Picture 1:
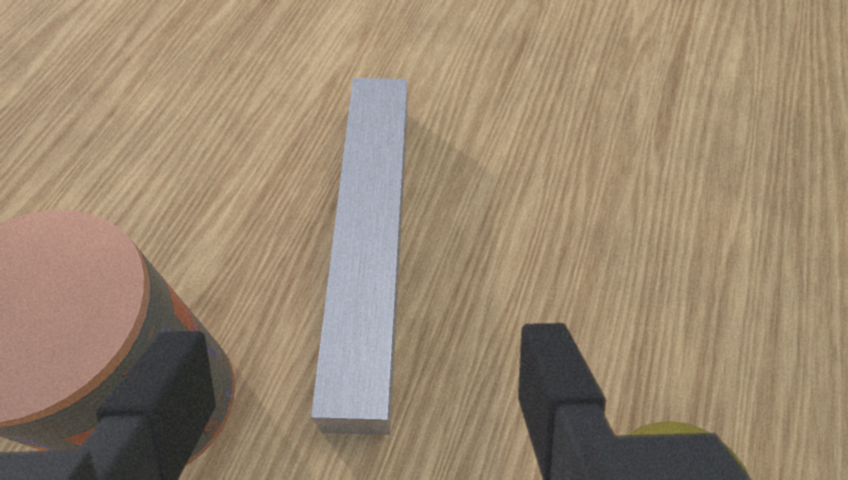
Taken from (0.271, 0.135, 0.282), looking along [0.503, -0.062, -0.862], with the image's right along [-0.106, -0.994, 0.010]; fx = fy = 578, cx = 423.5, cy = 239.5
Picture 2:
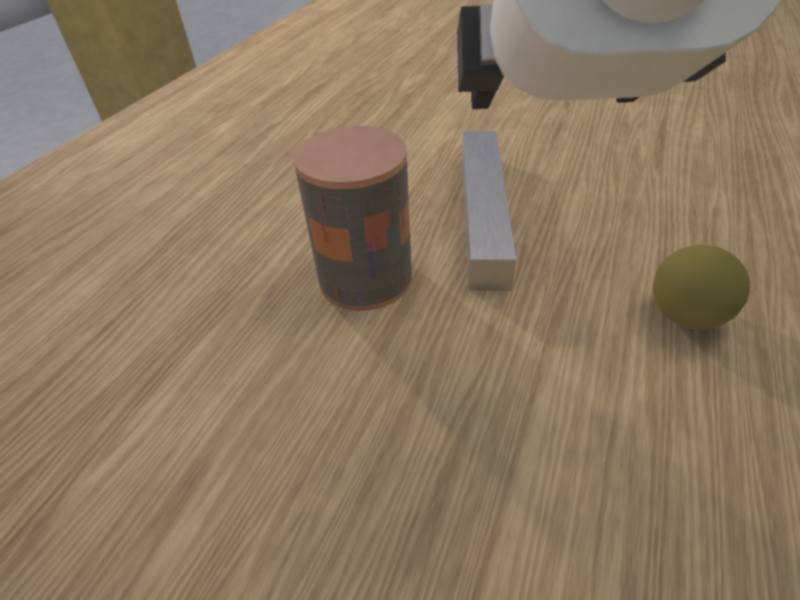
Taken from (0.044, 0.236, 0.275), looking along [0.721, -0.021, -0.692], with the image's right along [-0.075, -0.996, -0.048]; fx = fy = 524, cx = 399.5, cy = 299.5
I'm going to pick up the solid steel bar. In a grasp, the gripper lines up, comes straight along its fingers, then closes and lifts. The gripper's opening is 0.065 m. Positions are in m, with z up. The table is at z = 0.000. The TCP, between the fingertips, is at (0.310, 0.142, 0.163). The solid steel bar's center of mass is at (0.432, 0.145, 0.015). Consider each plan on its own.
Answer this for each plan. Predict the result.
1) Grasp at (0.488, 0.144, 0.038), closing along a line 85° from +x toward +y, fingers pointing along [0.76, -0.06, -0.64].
It slips out as the fingers close.
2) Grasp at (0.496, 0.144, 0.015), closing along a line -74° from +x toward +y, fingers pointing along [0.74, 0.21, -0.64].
It swings in the fingers, since they grip too far from its center of mass.
